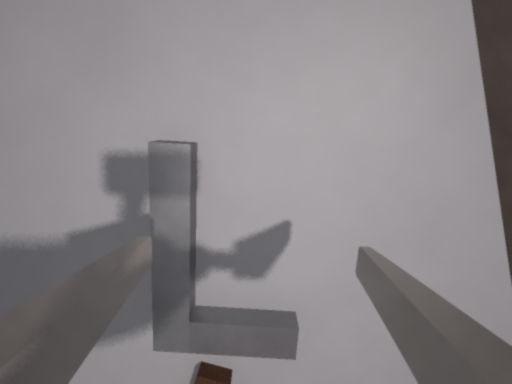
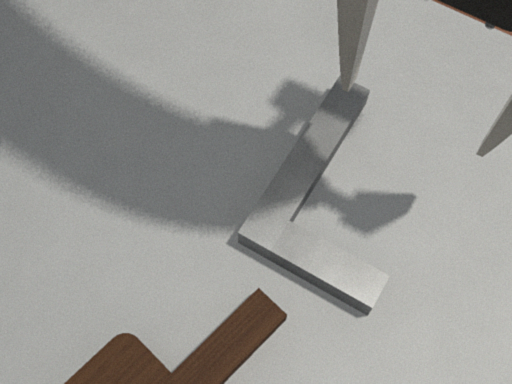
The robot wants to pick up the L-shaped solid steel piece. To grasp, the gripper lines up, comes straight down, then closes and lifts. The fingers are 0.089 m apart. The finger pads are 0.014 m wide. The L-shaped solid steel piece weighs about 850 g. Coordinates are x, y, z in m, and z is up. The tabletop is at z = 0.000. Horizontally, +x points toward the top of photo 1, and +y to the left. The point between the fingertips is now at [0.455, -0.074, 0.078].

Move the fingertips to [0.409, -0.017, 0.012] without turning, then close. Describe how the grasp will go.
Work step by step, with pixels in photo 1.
Open fingertips: [109, 270] and [238, 276]
Their height above the table: 0.012 m
Way in: clear.
The fingers overlap it by 0.007 m from their tips.
Width at the pads: 0.025 m
Once gripped, the pads press on it head-on.
Weight: about 850 g
Center of mass: [199, 279], 0.018 m horizontally from the middle of where it's gripped
The pads can hold that.
Answer: It's held firmly, and lifts cleanly.

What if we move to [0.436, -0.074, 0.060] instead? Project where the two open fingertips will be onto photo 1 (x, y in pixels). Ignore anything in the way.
[167, 270] and [342, 279]

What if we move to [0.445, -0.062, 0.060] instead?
[142, 253] and [320, 262]

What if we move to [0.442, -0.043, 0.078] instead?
[85, 276] and [284, 286]
